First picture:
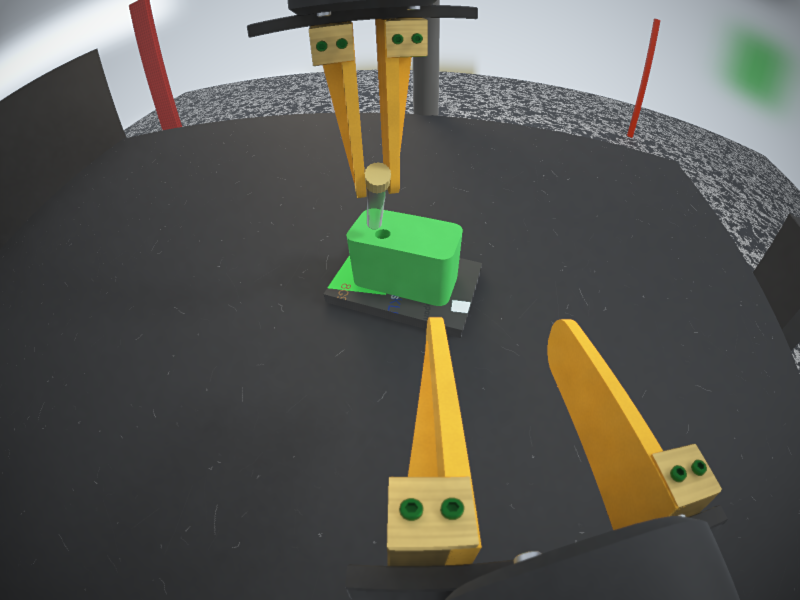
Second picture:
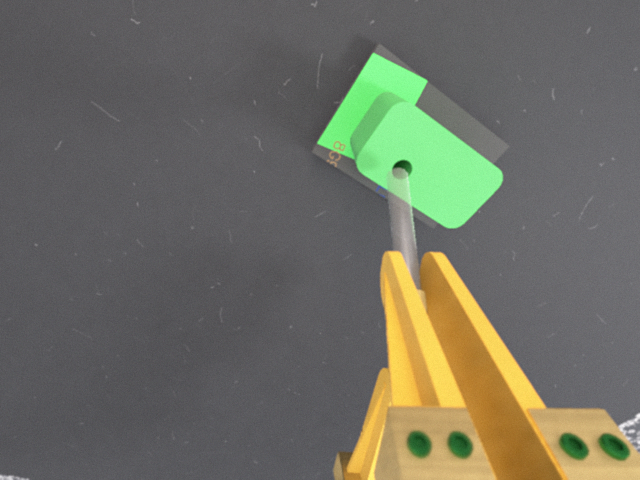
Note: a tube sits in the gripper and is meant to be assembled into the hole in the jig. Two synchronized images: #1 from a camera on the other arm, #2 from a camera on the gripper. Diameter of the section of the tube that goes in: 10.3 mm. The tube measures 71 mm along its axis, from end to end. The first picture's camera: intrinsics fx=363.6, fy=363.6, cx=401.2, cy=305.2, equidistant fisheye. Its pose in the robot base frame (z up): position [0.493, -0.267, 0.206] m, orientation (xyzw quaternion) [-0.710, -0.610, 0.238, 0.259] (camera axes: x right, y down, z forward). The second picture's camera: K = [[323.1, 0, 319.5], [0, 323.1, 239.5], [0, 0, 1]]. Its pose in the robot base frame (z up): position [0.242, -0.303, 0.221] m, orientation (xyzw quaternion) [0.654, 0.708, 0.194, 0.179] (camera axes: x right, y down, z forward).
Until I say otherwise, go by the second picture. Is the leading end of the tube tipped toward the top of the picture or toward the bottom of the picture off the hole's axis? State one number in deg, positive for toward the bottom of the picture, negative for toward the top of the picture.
-35
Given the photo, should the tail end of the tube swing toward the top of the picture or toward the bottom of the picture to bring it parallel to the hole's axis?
Up
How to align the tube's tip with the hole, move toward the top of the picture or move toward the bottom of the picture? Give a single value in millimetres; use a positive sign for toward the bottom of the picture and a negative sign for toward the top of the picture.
1
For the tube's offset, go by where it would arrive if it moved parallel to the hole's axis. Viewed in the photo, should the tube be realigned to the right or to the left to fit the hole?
Right
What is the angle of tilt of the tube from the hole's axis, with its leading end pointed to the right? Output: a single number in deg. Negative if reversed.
1
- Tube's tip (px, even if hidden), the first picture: (374, 222)
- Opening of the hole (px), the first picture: (382, 233)
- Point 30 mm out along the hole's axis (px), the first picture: (380, 196)
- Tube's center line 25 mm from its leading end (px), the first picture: (375, 208)
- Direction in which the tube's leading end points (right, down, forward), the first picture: [-0.10, 0.12, 0.99]
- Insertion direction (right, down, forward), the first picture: [0.02, 0.66, 0.75]
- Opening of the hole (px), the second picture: (402, 169)
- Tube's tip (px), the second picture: (396, 173)
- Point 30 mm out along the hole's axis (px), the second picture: (416, 191)
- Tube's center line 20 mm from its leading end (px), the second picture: (400, 208)
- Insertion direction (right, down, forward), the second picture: [0.00, -0.51, 0.86]
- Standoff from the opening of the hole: 10 mm
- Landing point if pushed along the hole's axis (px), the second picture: (392, 167)
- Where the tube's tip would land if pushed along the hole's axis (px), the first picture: (375, 234)
